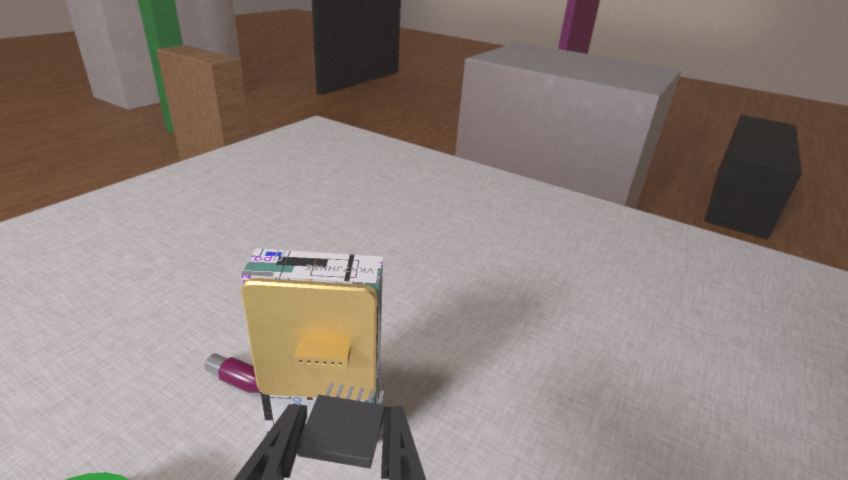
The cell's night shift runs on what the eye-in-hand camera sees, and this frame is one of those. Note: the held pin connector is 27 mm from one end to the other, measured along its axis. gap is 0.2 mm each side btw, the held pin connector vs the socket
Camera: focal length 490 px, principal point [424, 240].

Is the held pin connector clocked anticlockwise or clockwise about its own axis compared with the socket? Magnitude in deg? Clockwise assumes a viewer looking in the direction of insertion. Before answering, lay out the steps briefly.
Across its leading end, its midline runs from [330, 383] to [384, 392]
Matched to the socket, that would run from [330, 383] to [384, 392]
So it's rolled about 0°
Answer: 0 deg
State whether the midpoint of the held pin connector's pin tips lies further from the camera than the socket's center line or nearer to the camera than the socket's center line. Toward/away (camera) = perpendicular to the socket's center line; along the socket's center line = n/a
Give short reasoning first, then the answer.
Leading end at [357, 387], socket at [320, 362]
Gap along the axis ≈ 41.9 mm
Pushed straight in, it lands at [370, 307]
Its miss has a component of 64.1 px nearer to the camera
Scale that way ≈ 1.73 px/mm
Offset = 64.1 / 1.73 = 37.1 mm
Answer: Nearer
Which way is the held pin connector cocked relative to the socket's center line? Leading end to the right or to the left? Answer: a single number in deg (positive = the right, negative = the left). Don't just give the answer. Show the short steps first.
Leading end at [357, 387]
20 mm back along its center line: [340, 438]
If it were straight, that would be at [348, 440]
The difference has a component of 8.3 px to the left
At about 3.33 px/mm, that's 8.3 / 3.33 = 2.5 mm
Its back end leans asin(2.5 / 20) = 7° that way, so its leading end points to the right
Answer: 7
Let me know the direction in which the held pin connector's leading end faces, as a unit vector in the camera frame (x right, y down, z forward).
[0.14, -0.50, 0.86]
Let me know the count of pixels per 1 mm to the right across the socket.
2.3
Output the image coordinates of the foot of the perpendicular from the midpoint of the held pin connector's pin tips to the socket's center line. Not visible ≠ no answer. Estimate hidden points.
[298, 446]
